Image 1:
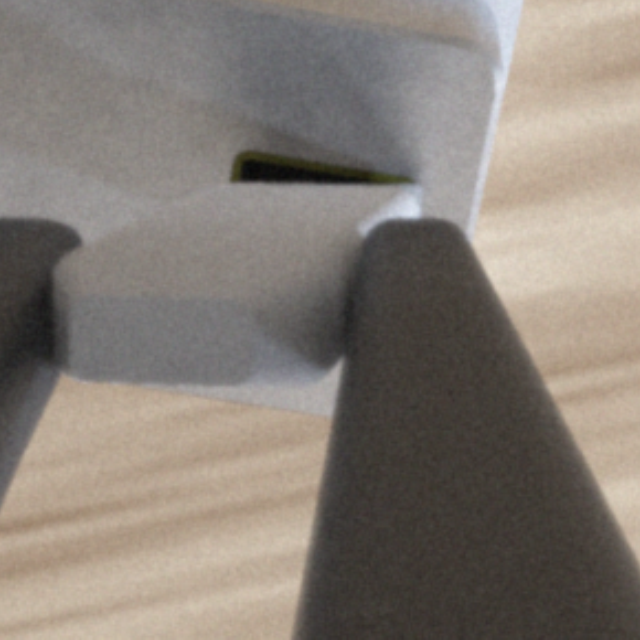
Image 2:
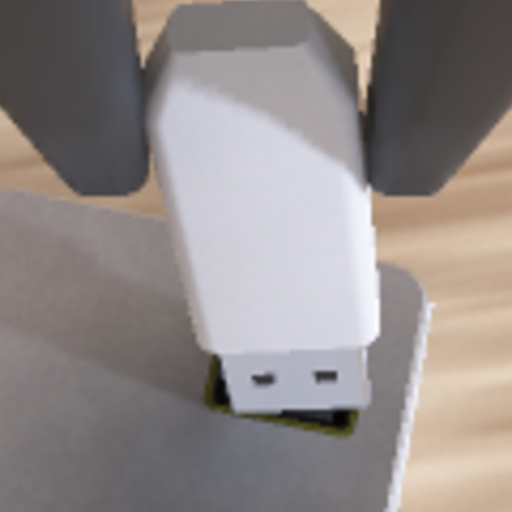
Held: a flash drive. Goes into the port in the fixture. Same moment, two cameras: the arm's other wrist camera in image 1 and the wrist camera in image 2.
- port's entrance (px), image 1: (322, 203)
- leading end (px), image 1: (340, 213)
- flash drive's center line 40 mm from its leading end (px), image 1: (204, 309)
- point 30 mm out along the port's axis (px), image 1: (297, 389)
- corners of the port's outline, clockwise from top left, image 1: (242, 156), (412, 186), (400, 249), (231, 220)
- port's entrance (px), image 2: (283, 390)
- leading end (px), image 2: (300, 388)
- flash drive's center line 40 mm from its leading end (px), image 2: (252, 106)
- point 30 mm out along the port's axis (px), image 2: (303, 282)
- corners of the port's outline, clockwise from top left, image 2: (220, 349), (357, 377), (347, 431), (209, 403)
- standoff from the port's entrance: 1 mm
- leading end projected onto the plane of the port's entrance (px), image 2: (299, 393)
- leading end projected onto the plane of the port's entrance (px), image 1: (341, 206)
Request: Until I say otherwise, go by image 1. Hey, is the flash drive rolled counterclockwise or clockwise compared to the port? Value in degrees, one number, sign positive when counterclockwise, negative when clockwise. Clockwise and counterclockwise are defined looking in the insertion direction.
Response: +11
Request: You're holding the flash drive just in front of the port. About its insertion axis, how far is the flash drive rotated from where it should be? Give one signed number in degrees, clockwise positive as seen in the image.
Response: -11°
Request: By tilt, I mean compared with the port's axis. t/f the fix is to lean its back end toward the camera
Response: false
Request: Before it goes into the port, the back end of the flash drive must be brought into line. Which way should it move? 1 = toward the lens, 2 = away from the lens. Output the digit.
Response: 2
